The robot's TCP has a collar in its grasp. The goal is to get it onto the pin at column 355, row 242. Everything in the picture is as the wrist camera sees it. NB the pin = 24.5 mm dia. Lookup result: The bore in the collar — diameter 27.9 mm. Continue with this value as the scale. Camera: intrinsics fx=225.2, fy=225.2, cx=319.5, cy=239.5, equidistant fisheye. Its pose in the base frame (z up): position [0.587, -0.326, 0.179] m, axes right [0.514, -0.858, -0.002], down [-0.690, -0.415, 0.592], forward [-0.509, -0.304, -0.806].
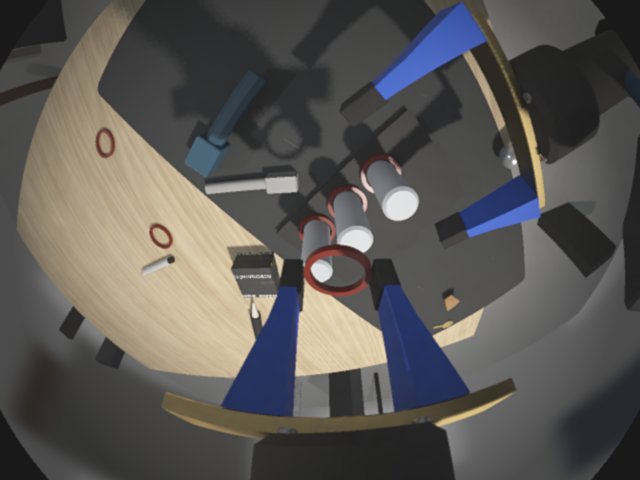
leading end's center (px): (337, 269)
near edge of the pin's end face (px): (354, 230)
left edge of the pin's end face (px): (340, 245)
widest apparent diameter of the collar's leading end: 67 px
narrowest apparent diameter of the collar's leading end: 46 px
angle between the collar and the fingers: 7.2 deg
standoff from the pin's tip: 36.3 mm
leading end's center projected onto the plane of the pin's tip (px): (334, 230)
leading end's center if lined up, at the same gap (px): (363, 282)
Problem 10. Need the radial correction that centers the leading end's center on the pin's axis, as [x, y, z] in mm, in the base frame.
[-1.1, -17.8, 0.0]
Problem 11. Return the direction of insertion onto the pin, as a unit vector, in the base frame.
[0.00, 0.00, -1.00]
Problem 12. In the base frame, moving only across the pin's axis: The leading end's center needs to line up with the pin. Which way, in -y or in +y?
-y
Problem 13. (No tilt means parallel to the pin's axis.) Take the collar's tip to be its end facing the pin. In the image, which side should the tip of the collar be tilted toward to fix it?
Left
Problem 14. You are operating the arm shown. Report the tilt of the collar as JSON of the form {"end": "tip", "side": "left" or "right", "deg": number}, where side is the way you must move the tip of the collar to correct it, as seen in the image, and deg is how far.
{"end": "tip", "side": "left", "deg": 5.7}
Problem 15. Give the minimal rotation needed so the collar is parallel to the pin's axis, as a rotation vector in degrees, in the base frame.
[3, 5, 0]
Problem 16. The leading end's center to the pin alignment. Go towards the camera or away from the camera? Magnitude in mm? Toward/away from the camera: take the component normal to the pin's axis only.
away, 12.7 mm
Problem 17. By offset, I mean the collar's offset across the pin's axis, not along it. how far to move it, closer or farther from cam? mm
farther, 12.7 mm
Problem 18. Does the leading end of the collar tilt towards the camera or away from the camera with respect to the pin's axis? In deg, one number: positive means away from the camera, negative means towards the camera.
-1.6
